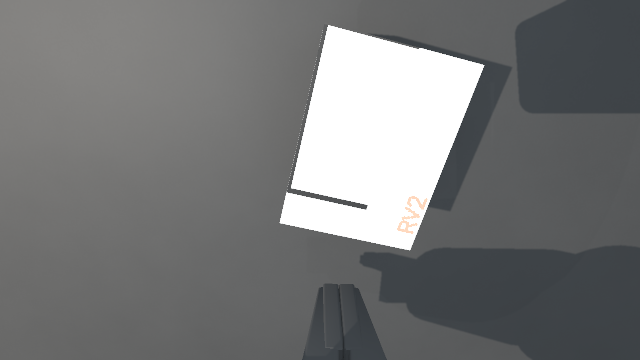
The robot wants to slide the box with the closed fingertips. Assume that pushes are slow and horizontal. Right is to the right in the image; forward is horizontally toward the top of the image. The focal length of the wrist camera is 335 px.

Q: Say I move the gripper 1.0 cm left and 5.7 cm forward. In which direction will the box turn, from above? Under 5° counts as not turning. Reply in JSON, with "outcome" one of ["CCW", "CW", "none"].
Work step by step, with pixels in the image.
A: The push goes from [338, 291] to [313, 161].
In the image, it goes mostly up.
The center of mass is at [364, 134]. Projected to the push's height, it's at [367, 140].
The push's line passes left of the center of mass.
Pushing up, left of the center of mass, turns it clockwise.
Answer: {"outcome": "CW"}

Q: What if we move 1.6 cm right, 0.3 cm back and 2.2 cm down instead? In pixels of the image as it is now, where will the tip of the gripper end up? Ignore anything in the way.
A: [369, 266]

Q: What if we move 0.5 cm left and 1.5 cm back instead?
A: [326, 318]

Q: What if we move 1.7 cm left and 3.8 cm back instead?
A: [300, 357]

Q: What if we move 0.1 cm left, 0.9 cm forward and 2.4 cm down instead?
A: [334, 241]

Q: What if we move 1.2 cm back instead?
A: [337, 312]
